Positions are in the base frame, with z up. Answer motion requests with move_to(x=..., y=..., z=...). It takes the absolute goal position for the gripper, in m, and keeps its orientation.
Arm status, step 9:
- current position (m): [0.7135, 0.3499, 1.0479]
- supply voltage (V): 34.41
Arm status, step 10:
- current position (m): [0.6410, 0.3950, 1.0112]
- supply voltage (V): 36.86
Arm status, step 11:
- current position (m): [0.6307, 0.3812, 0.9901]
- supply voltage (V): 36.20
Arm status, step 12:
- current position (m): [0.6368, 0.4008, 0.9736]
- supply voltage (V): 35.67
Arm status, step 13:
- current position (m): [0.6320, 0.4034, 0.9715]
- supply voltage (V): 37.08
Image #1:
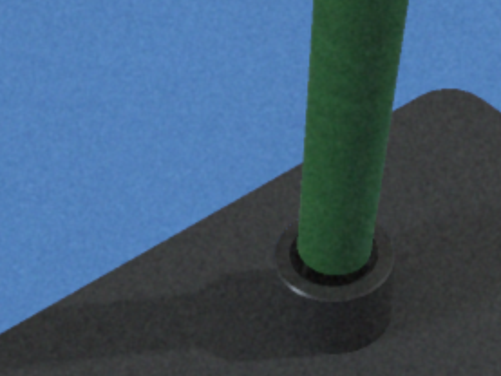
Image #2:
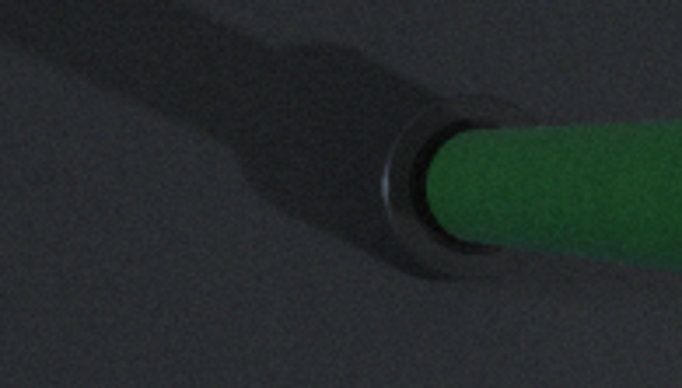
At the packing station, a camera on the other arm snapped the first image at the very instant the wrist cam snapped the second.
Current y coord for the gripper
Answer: 0.4034 m
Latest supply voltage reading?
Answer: 37.08 V
